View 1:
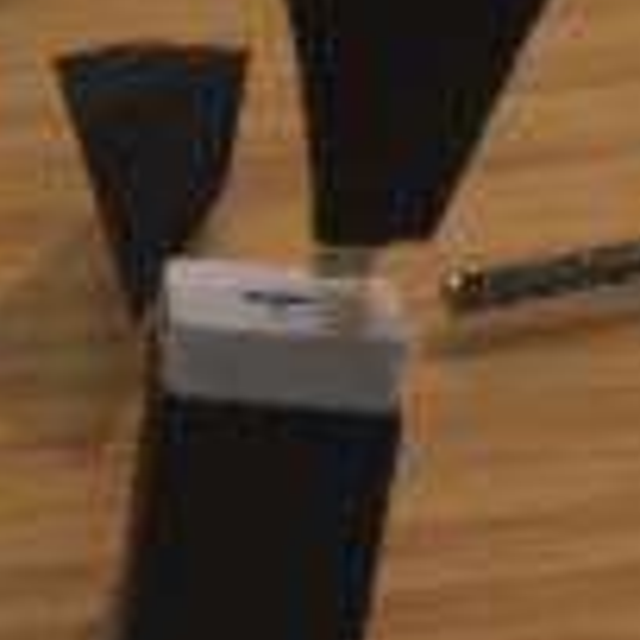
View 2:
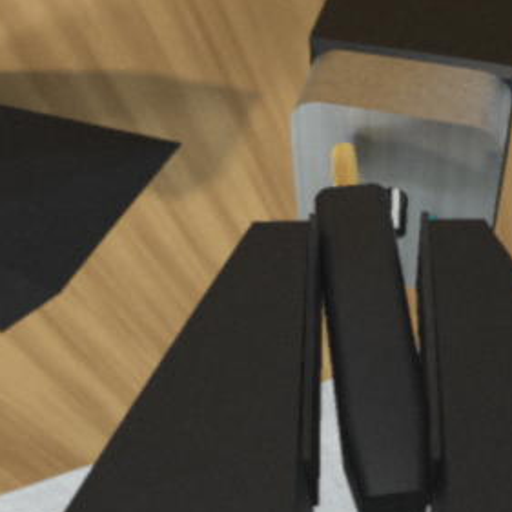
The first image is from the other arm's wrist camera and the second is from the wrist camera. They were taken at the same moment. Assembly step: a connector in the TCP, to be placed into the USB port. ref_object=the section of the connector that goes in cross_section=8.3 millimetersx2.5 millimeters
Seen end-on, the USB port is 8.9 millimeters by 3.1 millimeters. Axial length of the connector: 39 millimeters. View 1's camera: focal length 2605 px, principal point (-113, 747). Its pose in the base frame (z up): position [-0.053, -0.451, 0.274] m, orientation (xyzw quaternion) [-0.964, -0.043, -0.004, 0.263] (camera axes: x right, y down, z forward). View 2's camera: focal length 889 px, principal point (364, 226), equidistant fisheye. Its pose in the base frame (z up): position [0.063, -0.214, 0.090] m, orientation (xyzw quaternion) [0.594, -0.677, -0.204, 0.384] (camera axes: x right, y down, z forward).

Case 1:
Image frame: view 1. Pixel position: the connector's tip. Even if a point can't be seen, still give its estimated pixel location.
(341, 274)
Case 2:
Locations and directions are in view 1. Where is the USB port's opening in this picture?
(276, 298)
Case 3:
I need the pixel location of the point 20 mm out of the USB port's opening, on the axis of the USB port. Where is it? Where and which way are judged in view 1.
(300, 139)
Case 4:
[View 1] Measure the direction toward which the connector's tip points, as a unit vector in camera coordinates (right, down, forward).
[-0.05, 0.64, 0.77]
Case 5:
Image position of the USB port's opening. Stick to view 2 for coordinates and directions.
(394, 213)
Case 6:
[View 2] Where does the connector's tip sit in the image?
(343, 168)
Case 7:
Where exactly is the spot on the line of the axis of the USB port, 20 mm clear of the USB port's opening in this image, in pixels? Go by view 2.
(354, 357)
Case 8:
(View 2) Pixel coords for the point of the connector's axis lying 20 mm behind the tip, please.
(366, 320)
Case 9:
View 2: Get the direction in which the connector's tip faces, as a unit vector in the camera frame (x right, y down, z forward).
[-0.12, -0.75, 0.65]
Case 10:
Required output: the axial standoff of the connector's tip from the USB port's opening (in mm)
2
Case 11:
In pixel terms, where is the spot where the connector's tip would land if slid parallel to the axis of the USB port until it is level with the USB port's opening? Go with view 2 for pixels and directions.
(347, 156)
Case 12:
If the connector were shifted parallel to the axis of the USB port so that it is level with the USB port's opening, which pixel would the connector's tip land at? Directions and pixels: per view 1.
(338, 288)
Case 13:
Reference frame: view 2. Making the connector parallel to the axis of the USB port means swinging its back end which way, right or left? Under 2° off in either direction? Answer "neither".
left
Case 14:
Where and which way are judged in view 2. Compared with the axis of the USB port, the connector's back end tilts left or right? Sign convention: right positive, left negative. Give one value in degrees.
+19
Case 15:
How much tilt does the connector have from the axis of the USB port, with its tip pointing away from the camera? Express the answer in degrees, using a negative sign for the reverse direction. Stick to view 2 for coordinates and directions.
+4
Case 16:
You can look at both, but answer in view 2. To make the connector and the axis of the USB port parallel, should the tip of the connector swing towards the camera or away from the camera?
towards
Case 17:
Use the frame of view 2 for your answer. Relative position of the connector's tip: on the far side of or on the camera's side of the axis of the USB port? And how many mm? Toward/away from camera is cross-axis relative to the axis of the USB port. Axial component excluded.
7 mm to the camera's side
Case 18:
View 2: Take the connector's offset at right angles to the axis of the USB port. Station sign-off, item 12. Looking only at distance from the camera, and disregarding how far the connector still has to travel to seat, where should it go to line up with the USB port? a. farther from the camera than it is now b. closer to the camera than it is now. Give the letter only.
a
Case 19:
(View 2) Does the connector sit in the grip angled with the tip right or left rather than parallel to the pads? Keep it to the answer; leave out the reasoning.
left
